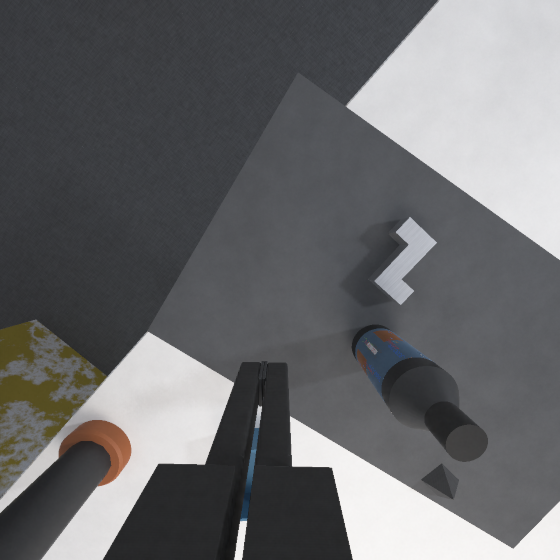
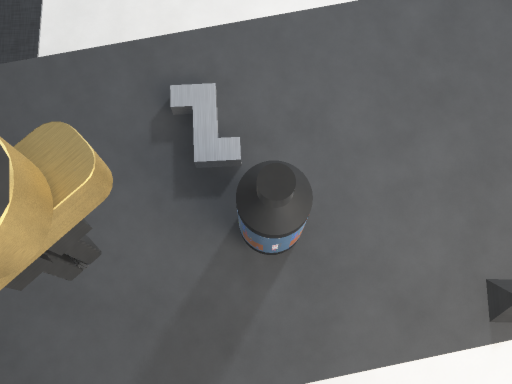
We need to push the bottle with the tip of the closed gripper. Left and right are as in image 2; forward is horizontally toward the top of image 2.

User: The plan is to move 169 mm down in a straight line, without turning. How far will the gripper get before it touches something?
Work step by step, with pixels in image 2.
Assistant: Path of the gripper's tip: (79, 258) to (131, 283)
Height above the table: 157 mm to -12 mm
After 157 mm, a finger hits the table at (124, 274).
Answer: About 157 mm
